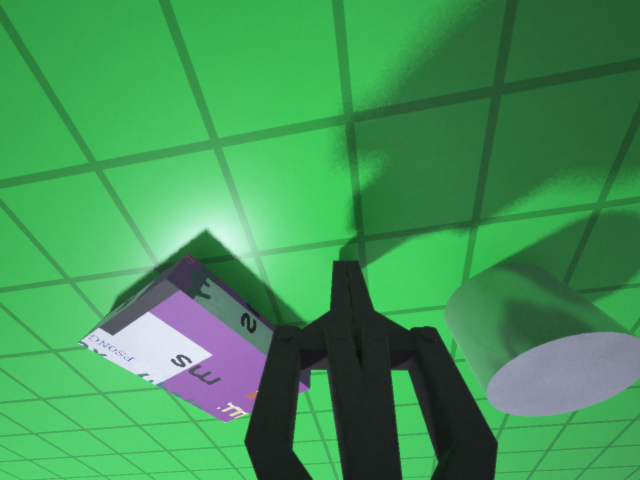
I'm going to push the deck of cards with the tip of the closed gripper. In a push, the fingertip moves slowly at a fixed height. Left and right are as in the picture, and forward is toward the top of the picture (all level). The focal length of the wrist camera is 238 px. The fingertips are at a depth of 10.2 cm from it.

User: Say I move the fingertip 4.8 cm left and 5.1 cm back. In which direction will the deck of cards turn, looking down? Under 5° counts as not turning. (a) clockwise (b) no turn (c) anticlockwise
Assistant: a

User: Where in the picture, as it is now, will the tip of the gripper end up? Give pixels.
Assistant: (251, 345)

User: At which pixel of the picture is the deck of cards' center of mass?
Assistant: (210, 351)

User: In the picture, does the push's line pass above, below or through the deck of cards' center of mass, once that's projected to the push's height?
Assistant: Below it

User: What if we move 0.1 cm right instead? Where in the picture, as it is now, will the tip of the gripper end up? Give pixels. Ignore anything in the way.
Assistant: (346, 270)

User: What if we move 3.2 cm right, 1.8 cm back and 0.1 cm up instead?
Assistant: (412, 303)
